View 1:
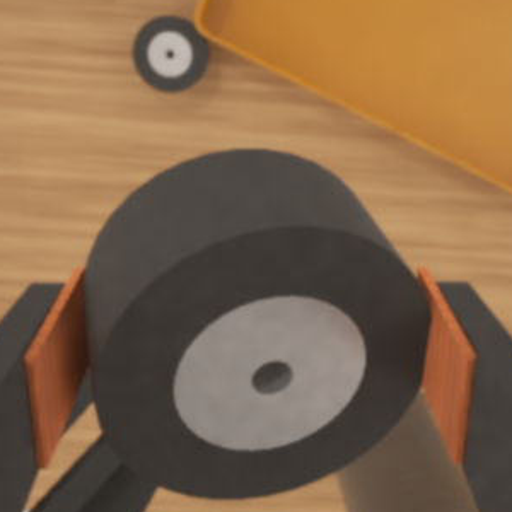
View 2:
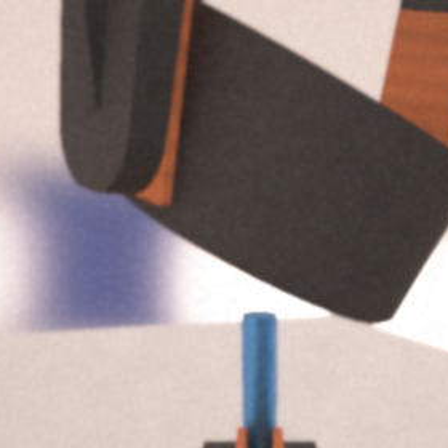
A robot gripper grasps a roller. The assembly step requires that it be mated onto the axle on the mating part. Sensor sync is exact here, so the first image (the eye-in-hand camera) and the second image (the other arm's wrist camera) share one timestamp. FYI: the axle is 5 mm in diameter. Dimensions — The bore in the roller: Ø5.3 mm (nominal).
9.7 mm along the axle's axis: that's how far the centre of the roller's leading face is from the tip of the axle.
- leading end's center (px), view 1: (234, 282)
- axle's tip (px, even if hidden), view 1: (251, 267)
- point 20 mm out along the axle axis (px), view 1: (237, 302)
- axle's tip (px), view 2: (259, 314)
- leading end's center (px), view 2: (251, 242)
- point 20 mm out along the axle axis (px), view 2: (259, 159)
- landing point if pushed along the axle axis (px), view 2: (251, 315)
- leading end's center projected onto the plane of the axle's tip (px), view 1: (242, 267)
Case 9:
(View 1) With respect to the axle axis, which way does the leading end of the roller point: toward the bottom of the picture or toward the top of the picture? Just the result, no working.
up
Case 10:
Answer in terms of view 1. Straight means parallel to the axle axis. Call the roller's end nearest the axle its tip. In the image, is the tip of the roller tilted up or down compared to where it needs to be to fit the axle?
up
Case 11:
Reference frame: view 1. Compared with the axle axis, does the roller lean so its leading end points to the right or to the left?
left
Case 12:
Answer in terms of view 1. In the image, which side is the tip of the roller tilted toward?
Left
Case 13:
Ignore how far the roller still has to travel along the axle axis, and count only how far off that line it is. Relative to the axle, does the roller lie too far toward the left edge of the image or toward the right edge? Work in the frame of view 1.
It lies too far toward the left edge.
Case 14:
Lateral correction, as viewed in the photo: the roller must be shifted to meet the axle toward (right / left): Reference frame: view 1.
Right
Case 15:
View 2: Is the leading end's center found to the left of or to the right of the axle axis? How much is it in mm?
left, 1 mm
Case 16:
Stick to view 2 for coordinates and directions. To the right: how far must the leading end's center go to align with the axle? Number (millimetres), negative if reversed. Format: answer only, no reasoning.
+1
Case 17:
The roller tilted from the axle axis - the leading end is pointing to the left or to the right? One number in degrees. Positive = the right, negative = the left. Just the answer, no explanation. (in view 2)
-27
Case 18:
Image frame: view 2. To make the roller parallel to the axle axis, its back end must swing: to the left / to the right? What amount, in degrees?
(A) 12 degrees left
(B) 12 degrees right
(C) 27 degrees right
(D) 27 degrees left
D
